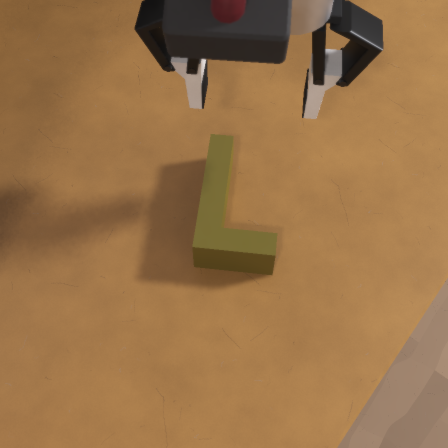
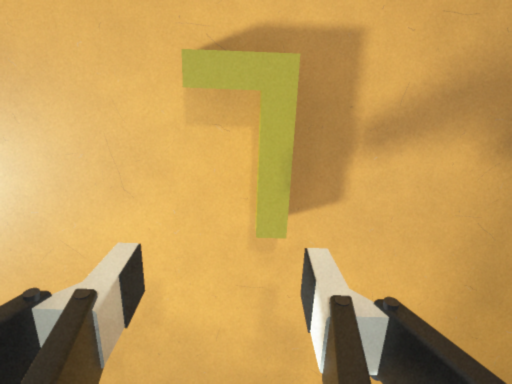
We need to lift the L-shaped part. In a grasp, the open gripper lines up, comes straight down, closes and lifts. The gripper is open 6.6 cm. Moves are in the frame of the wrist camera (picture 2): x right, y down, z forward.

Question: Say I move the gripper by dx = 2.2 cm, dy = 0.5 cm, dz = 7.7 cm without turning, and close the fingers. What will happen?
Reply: The fingers miss it, and close on air.

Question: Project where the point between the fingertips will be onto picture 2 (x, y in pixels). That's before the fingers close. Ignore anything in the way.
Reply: [269, 251]

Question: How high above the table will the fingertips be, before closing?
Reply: 1.7 cm

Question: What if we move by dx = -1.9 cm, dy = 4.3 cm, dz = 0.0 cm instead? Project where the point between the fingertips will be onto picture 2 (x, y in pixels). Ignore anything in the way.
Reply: [176, 374]

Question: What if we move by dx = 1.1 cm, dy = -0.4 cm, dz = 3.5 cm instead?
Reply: [250, 247]

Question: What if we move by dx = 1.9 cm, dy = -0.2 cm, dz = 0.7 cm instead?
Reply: [267, 262]

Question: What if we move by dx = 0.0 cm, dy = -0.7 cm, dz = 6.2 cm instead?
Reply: [233, 234]

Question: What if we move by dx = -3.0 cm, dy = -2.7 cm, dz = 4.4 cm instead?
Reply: [175, 202]

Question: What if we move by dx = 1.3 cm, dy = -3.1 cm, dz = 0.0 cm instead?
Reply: [254, 195]

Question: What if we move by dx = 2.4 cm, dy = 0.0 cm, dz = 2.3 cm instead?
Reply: [276, 258]
